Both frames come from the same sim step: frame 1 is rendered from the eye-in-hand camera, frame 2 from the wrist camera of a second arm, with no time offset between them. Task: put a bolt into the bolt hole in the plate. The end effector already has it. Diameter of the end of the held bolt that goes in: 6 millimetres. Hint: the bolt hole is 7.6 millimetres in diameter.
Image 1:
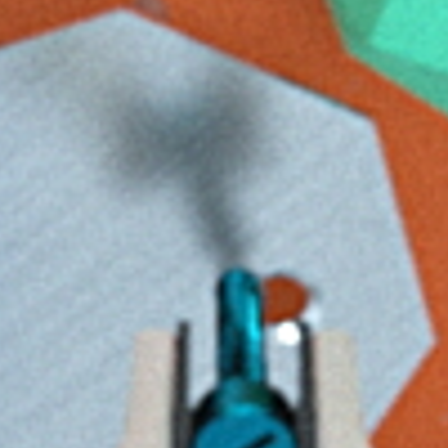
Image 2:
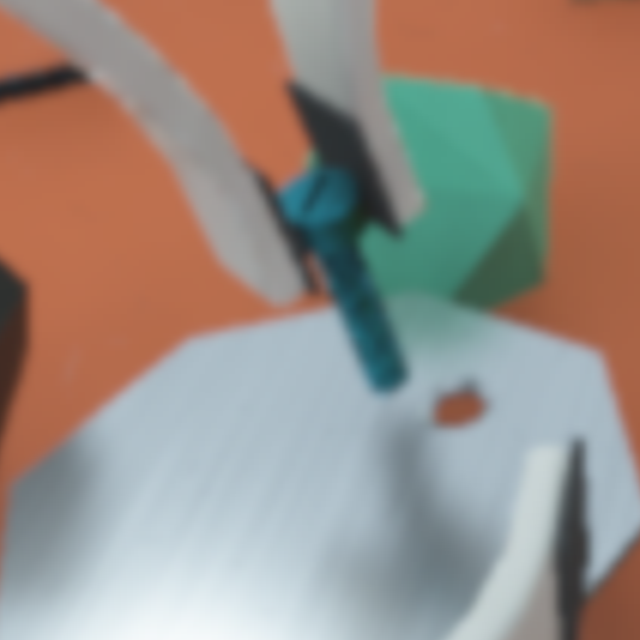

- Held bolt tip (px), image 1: (238, 286)
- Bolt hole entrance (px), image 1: (281, 306)
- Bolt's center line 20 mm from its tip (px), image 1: (242, 384)
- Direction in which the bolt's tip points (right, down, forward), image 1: [0.01, -0.45, 0.89]
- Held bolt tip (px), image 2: (389, 380)
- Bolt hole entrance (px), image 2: (457, 402)
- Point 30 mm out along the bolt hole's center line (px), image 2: (415, 221)
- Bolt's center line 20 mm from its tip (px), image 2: (344, 268)
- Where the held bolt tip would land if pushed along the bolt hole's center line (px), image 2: (395, 404)
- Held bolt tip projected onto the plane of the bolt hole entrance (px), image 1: (234, 267)

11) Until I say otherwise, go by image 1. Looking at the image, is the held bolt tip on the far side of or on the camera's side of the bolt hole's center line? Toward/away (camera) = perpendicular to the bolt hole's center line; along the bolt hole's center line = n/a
Camera's side

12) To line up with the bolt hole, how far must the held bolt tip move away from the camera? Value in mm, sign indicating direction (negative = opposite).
+7.2

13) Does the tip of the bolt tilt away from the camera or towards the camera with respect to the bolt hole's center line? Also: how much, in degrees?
Away, 2°

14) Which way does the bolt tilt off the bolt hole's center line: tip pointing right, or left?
Right

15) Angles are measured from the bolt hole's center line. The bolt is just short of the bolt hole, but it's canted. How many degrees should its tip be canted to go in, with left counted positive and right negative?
+6°

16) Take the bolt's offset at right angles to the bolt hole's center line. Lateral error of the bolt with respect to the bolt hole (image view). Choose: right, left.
Left

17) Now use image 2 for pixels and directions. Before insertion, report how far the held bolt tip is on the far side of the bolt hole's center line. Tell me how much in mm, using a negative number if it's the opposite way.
+2.8

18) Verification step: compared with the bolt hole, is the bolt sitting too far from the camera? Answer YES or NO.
YES

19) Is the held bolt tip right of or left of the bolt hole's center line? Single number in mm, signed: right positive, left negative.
-7.9
